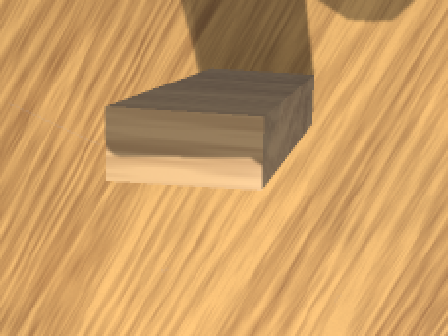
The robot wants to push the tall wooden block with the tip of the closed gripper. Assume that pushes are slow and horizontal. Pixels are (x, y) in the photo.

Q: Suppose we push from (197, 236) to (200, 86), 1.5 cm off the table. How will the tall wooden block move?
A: It slides, and turns clockwise by about 45° (seen from above).
